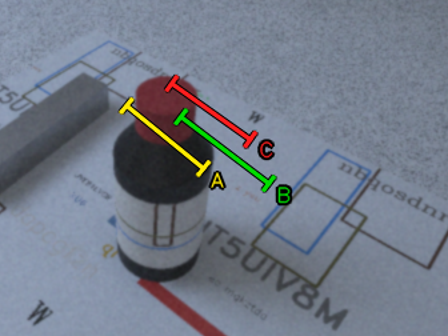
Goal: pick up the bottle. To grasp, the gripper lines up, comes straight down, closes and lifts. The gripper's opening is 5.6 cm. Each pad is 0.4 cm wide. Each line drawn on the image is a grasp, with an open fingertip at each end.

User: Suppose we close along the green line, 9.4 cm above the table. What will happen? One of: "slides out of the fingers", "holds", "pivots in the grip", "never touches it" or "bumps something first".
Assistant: bumps something first
